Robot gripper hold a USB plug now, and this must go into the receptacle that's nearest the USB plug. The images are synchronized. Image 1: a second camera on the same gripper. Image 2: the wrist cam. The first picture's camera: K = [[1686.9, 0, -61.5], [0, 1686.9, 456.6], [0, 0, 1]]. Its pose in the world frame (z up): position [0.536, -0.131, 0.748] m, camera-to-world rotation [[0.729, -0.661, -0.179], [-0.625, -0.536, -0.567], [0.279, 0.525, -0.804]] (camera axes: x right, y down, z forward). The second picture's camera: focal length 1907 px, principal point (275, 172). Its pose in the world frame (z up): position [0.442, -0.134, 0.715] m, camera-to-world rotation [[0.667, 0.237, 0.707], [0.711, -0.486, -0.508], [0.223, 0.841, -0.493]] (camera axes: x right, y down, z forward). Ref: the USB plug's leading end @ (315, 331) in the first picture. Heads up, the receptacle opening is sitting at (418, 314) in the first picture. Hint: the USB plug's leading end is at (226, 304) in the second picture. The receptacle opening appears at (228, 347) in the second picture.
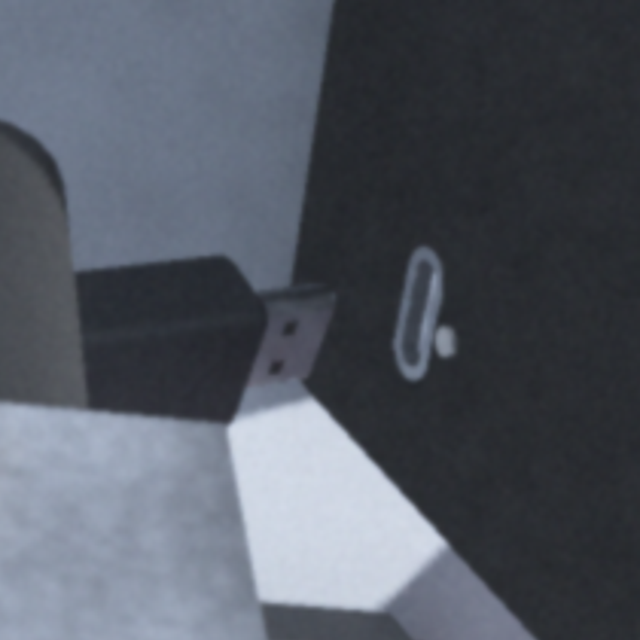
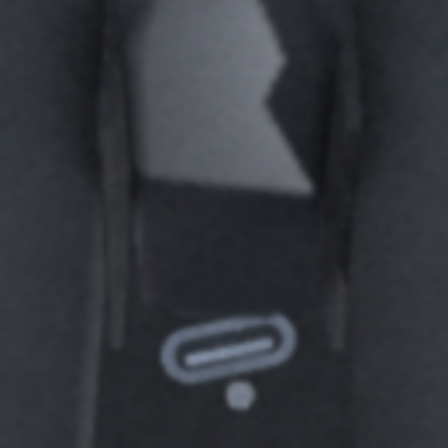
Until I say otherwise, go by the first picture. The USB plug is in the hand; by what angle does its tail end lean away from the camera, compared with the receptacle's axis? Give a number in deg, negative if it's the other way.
-4.5

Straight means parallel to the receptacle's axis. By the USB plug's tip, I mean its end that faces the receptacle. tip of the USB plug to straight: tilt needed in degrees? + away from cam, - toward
-4.5°

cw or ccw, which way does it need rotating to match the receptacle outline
ccw

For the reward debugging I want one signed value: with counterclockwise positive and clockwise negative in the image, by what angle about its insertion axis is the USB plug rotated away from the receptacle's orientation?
-13.1°

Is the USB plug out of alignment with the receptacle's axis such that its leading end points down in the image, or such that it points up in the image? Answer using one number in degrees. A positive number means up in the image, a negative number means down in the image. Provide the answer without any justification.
+0.5
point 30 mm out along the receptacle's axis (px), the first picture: (28, 363)
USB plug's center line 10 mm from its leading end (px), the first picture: (190, 348)
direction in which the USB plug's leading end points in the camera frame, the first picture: [0.94, -0.14, 0.32]
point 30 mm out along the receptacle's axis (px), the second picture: (209, 145)
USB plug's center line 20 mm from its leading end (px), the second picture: (228, 182)
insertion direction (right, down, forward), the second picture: [0.02, 0.50, 0.86]
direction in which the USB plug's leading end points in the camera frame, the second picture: [-0.03, 0.45, 0.89]
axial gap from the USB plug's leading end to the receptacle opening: 8.6 mm
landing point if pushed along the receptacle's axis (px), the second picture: (230, 354)
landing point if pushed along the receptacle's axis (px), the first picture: (422, 317)
